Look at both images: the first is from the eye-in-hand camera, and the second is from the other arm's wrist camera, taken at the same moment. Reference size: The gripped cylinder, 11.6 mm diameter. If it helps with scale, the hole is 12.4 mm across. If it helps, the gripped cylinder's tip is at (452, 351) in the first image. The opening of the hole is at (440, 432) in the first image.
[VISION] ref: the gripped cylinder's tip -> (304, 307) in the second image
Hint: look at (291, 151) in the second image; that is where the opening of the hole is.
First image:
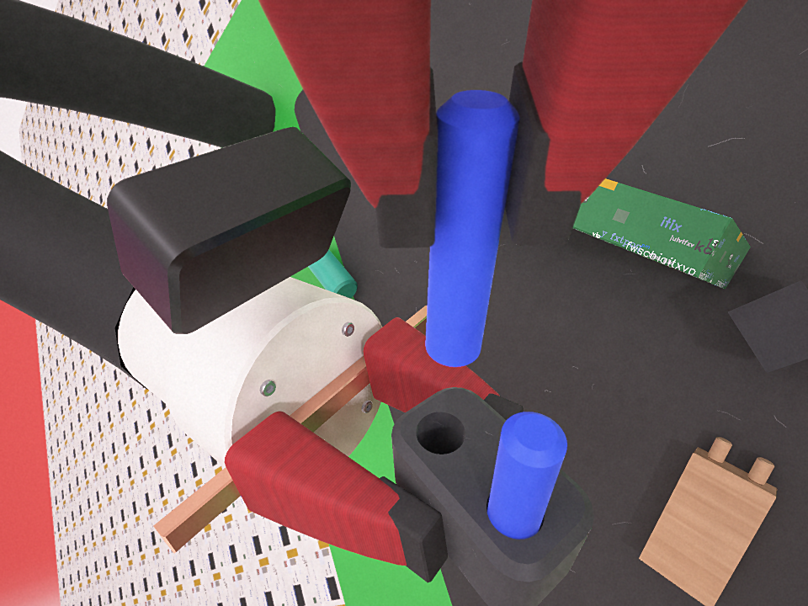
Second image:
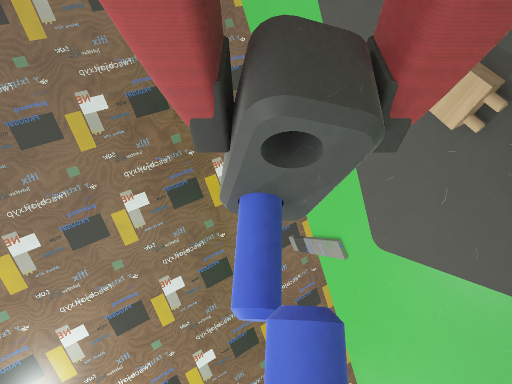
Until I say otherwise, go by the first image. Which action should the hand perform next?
Tilt the gripped cylinder's tail end 2.1 degrees left and 2.0 degrees away from the camera, pivoting on its leading end. Move the gripped cylinder 1.9 mm left and 0.8 mm toward the camera. Then guide it straight in.
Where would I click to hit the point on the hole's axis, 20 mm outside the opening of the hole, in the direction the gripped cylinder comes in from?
(442, 380)
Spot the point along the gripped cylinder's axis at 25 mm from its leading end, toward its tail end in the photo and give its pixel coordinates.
(462, 257)
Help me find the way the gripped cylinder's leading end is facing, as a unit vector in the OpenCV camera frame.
[-0.01, 0.74, 0.67]
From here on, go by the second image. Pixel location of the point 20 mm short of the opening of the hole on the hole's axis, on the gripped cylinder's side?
(293, 251)
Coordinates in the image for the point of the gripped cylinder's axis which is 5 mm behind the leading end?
(304, 343)
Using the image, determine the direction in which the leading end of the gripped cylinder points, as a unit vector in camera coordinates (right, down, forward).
[0.05, -0.91, 0.42]
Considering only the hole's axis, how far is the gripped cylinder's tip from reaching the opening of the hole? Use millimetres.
28.5 mm
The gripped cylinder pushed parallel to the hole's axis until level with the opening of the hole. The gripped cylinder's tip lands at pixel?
(300, 155)
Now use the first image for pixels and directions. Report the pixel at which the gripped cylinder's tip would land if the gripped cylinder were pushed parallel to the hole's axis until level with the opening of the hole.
(448, 429)
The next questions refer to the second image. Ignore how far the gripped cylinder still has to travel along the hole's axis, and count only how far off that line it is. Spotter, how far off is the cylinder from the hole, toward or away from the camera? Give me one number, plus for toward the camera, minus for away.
-1.4 mm
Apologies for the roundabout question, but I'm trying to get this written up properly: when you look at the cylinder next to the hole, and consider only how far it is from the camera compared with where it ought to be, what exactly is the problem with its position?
It's too far from the camera
